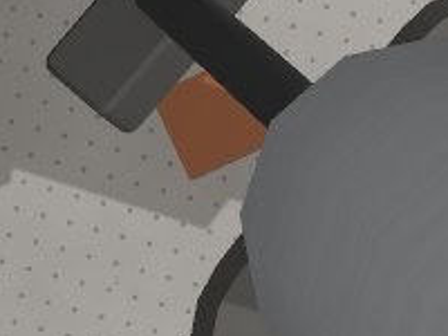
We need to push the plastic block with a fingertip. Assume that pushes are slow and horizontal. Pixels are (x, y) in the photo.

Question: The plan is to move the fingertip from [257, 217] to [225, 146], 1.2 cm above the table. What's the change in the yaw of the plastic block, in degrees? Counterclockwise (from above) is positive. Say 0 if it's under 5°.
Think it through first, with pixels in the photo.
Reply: In the photo, it goes mostly up.
The center of mass is at [214, 120].
The push's line passes through the center of mass.
Pushing up, through the center of mass, slides it with almost no turn.
Answer: 0
